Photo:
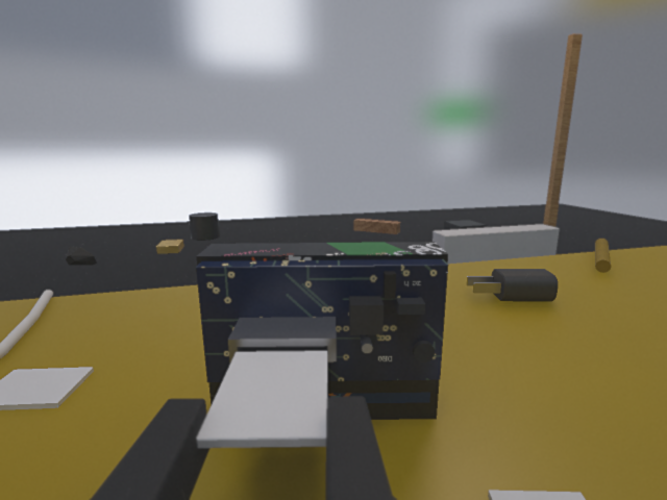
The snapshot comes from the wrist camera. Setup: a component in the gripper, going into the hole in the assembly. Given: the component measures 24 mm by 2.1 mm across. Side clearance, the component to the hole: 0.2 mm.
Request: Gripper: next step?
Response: It's lined up and straight, so guide it straight in.
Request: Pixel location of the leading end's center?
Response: (281, 354)
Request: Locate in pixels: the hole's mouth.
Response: (282, 350)
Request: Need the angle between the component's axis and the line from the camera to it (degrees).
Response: 30
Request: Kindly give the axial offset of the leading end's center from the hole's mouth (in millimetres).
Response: 2.1
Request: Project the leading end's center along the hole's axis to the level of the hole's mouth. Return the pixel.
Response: (282, 350)
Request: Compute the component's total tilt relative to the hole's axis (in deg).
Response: 0
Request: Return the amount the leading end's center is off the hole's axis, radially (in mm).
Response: 0.1
